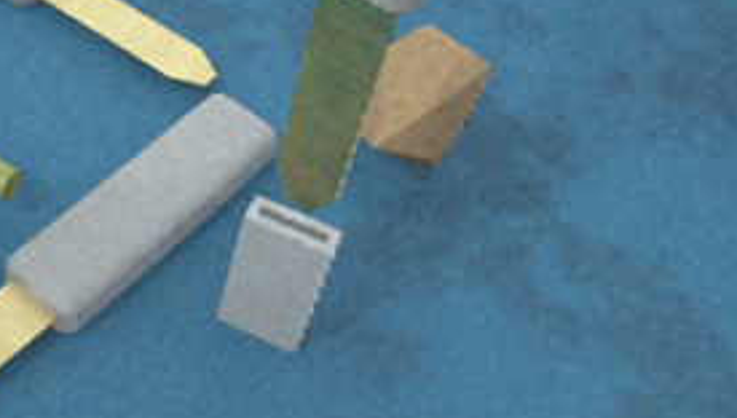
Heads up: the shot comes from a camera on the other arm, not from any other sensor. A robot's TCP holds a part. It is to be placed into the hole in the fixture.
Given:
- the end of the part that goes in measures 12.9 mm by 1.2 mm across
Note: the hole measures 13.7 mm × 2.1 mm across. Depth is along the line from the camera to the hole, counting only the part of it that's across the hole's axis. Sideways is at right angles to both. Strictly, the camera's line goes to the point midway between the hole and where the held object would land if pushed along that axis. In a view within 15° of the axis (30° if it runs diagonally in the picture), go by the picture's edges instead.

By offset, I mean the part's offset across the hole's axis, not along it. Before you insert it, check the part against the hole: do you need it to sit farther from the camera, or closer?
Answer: Farther
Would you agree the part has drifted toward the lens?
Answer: Yes
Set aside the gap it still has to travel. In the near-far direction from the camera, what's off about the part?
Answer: It's too near the camera.
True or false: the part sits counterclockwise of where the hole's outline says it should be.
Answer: False.
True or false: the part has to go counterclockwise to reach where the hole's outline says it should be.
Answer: True.
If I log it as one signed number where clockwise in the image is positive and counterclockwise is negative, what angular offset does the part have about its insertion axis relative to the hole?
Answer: 14.6°
